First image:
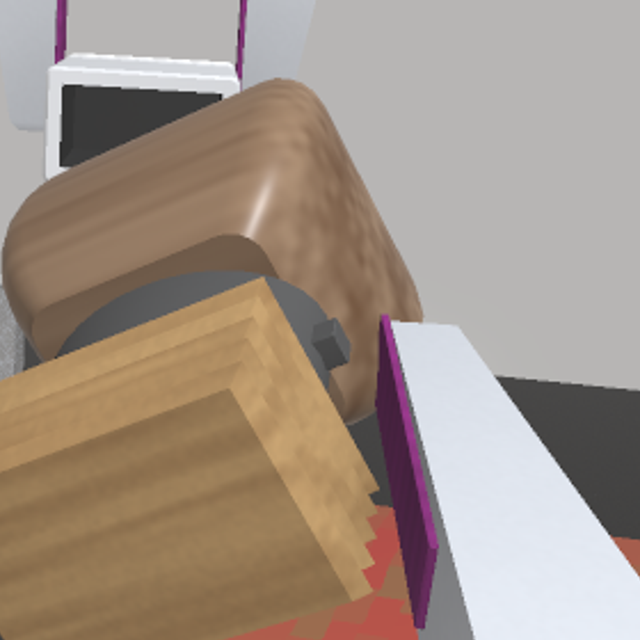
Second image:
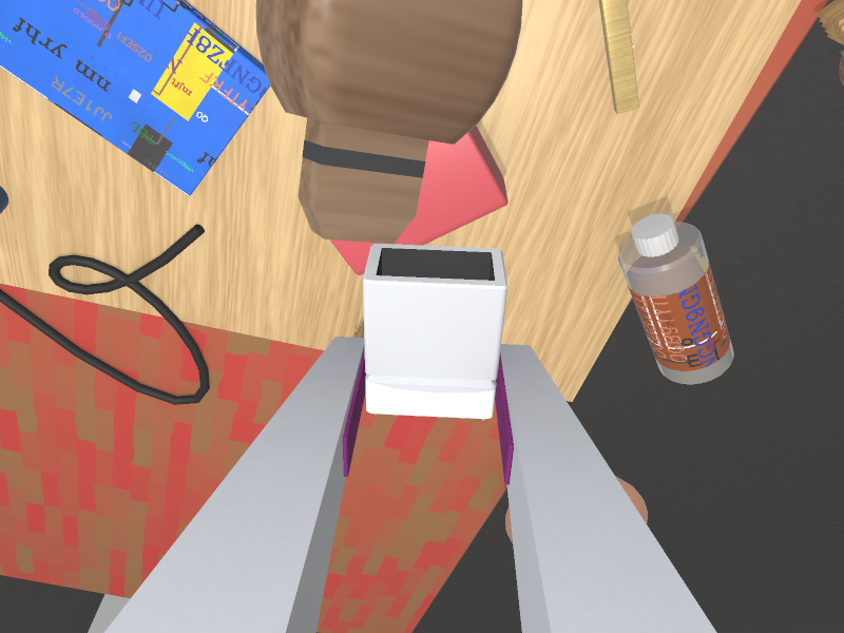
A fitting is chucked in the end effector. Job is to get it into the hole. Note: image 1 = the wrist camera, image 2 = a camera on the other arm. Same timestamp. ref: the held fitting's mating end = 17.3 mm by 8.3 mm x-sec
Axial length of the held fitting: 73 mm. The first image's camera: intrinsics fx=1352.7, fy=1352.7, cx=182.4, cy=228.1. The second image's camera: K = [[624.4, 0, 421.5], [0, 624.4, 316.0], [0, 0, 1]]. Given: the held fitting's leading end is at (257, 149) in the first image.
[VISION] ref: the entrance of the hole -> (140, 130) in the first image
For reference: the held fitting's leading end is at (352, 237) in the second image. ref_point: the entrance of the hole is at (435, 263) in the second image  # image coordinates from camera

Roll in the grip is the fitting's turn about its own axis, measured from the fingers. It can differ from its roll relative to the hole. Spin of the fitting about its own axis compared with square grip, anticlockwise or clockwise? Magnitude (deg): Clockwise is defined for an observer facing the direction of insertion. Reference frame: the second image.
Anticlockwise, 31.4 degrees
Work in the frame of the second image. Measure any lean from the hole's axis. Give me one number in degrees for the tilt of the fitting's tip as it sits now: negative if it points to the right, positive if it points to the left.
+9.2°
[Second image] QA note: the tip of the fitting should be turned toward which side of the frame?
Right
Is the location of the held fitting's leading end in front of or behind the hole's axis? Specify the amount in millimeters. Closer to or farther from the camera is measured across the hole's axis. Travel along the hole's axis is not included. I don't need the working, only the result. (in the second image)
Behind, 2.0 mm
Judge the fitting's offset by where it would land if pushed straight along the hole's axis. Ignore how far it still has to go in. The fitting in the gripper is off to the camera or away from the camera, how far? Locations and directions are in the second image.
Away from the camera, 2.0 mm.
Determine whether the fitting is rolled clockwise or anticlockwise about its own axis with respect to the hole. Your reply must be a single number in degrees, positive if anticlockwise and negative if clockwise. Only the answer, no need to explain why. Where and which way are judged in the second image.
30.3
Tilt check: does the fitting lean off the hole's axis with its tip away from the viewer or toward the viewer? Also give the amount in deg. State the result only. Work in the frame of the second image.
Toward, 14.8 degrees
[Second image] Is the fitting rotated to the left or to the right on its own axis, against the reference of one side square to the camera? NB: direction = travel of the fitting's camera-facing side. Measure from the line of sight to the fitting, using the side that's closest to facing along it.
Right
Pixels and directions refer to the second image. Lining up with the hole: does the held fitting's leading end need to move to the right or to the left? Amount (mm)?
Right, 13.7 mm
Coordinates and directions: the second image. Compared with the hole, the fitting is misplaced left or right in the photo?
Left
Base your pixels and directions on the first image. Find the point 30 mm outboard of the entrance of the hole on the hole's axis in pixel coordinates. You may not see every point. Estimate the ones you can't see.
(126, 165)
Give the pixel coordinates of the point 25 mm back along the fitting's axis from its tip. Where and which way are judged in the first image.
(227, 243)
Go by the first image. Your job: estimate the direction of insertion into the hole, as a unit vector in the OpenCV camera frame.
[0.01, -0.18, 0.98]
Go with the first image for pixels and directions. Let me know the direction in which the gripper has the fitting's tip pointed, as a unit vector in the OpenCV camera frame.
[0.17, -0.43, 0.89]
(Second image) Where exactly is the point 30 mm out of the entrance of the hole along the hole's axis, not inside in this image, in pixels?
(444, 73)
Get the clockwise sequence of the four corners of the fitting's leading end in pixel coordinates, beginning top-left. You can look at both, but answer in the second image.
(311, 230), (378, 235), (393, 244), (324, 239)
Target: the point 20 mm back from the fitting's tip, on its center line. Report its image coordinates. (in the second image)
(371, 111)
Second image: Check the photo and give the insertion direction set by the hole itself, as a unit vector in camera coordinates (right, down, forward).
[-0.03, 0.84, 0.54]
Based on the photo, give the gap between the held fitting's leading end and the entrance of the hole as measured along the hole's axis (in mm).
3.7 mm
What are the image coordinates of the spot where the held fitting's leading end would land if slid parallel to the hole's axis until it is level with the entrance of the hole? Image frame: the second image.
(353, 257)
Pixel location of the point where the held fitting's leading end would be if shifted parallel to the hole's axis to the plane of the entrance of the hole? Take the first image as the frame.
(255, 145)
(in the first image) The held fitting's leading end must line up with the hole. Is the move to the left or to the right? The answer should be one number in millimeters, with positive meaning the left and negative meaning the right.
13.7
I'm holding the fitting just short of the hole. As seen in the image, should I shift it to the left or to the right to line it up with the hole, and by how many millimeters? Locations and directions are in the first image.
To the left, 13.7 mm
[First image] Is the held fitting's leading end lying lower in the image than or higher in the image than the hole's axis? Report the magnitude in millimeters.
Lower, 1.8 mm
